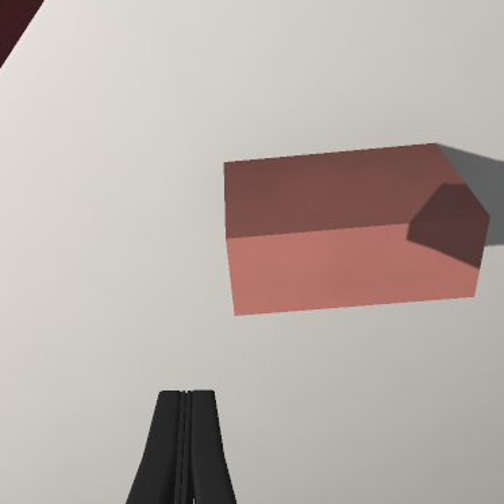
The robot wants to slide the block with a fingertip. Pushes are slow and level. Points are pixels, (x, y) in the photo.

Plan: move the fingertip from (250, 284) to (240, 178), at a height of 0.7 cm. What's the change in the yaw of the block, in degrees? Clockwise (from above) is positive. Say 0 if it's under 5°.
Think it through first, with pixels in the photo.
In the photo, it goes mostly up.
The center of mass is at (340, 224). Projected to the push's height, it's at (330, 195).
The push's line passes left of the center of mass.
Pushing up, left of the center of mass, turns it clockwise.
Answer: 36
